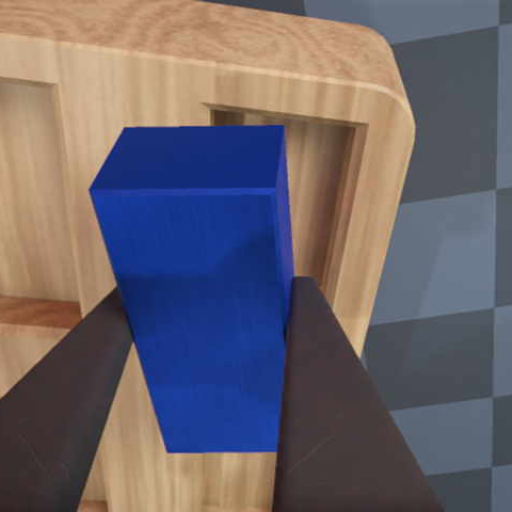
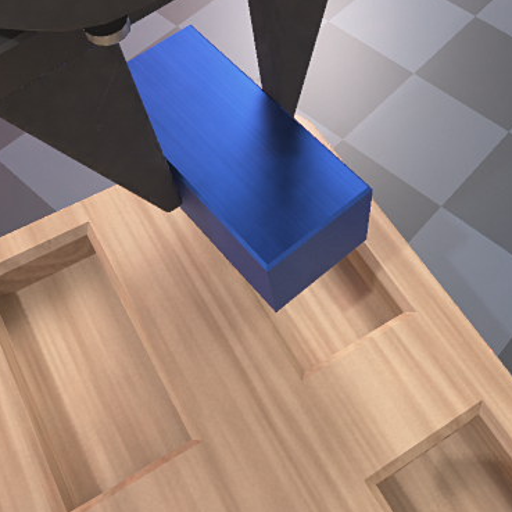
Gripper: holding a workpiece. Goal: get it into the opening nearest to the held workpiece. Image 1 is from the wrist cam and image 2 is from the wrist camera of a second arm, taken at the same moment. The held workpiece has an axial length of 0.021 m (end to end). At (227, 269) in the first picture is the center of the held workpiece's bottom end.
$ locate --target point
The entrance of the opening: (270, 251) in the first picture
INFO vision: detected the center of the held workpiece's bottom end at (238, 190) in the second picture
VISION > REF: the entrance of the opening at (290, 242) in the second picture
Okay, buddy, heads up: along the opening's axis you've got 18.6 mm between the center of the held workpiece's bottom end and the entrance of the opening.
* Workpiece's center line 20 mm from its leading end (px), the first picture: (211, 343)
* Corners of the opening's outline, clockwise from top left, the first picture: (209, 113), (356, 132), (315, 353), (203, 345)
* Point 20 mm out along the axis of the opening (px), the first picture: (267, 311)
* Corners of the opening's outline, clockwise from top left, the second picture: (187, 182), (278, 139), (404, 309), (305, 369)
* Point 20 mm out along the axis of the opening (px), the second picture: (288, 197)
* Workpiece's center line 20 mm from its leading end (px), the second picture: (224, 134)
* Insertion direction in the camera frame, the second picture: [-0.03, 0.46, 0.89]
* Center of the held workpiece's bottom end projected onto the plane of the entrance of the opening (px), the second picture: (245, 232)
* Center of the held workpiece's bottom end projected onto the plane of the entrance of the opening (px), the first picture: (234, 215)
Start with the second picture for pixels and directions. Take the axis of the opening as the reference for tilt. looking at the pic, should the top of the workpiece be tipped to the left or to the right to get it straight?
right
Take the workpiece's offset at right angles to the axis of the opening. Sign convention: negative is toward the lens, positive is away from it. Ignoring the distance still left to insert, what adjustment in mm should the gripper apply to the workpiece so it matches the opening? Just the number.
-4.1
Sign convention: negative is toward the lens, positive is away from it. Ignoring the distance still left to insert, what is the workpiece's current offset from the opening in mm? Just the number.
4.1
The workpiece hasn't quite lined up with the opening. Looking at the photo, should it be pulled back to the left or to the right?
It should be pulled back to the right.
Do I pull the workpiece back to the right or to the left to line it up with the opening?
right
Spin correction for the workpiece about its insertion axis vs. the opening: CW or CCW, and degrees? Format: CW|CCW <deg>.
CW 9
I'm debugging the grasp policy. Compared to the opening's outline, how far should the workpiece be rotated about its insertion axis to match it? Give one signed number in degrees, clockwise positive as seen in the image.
9°
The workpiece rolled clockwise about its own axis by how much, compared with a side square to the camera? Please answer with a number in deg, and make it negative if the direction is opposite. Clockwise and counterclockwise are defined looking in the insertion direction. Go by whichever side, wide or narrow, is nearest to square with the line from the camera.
-26
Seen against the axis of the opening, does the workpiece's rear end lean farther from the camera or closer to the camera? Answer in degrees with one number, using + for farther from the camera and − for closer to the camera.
-1
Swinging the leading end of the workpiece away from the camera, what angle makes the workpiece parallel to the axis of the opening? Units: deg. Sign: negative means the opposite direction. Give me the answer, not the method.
-1
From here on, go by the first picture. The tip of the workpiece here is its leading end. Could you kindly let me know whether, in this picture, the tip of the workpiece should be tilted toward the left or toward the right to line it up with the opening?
The tip should be tilted toward the left.
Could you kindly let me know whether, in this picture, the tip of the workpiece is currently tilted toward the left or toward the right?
The tip is tilted toward the right.
